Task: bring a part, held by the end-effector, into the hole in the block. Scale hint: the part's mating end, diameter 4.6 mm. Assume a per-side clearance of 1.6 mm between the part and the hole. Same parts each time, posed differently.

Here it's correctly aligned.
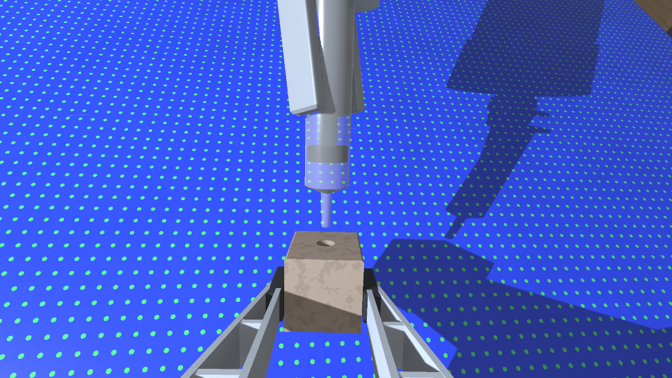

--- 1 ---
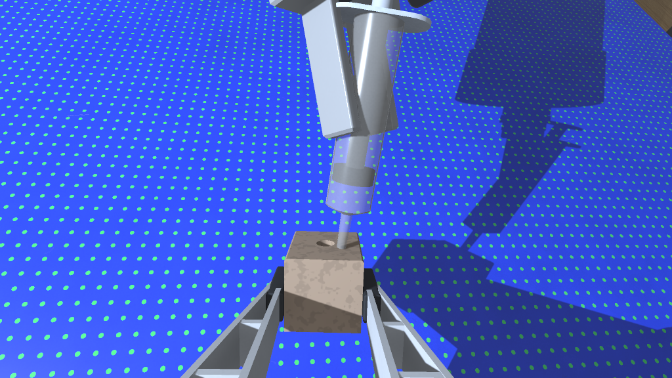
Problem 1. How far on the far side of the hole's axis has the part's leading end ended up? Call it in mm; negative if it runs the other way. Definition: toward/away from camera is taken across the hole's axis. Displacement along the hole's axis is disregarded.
-5.5
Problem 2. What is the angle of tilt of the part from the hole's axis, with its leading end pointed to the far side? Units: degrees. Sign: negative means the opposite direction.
1.5

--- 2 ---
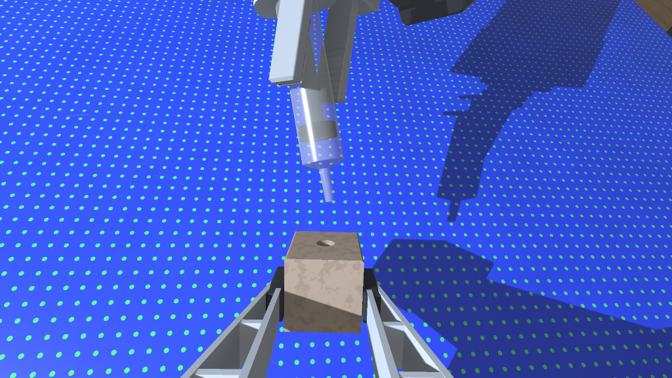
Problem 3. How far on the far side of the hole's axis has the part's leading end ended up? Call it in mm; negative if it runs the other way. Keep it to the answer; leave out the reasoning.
6.3
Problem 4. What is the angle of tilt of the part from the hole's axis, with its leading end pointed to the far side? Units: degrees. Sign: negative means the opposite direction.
-10.2

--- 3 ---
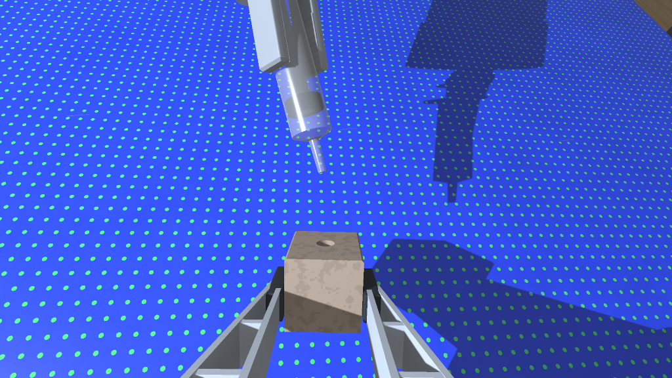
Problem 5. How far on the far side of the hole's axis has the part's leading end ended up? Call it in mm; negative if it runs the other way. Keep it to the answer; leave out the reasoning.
9.9
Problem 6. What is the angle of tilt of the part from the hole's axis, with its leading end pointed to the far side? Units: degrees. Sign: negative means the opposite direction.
-14.4

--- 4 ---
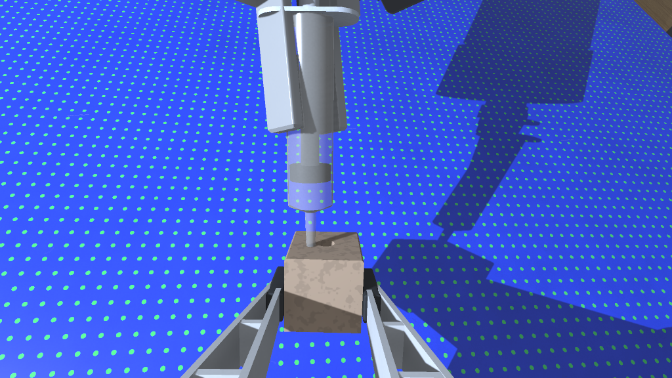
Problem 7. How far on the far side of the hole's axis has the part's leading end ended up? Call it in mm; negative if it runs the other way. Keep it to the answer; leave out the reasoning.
-3.3
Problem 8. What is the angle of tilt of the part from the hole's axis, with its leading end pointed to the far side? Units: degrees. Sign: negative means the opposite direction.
0.9
